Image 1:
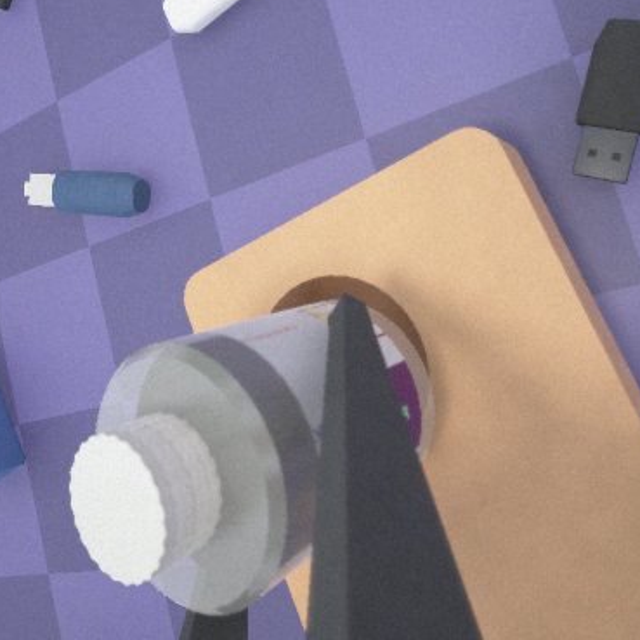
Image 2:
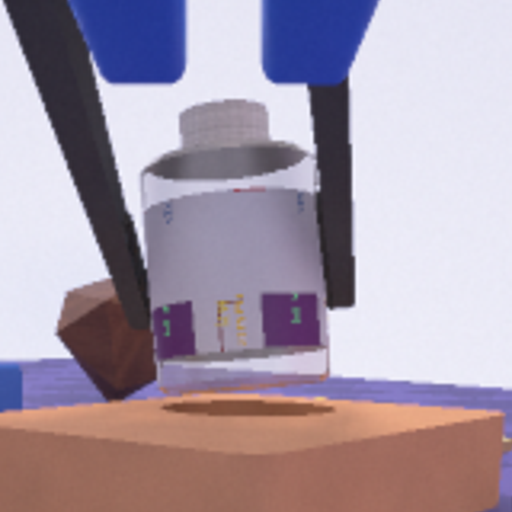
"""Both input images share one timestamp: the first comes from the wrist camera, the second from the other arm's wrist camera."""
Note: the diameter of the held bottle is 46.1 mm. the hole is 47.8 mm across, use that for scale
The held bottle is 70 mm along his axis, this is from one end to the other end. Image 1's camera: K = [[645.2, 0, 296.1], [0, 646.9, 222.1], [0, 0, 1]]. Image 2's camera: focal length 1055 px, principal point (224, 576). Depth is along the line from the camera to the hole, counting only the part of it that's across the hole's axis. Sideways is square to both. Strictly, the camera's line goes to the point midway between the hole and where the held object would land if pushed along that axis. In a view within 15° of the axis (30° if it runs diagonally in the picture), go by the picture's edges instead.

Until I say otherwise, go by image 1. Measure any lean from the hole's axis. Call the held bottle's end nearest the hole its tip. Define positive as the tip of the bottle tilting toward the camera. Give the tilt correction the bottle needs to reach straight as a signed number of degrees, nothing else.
-8
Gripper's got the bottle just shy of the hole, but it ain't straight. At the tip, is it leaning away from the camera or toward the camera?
Toward
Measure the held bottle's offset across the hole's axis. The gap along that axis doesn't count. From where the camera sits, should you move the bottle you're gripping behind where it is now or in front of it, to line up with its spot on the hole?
Behind
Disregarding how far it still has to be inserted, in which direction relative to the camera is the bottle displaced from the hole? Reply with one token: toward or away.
toward
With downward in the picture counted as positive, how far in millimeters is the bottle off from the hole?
+6 mm
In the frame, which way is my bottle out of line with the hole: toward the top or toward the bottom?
bottom
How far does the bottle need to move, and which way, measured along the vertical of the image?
6 mm toward the top
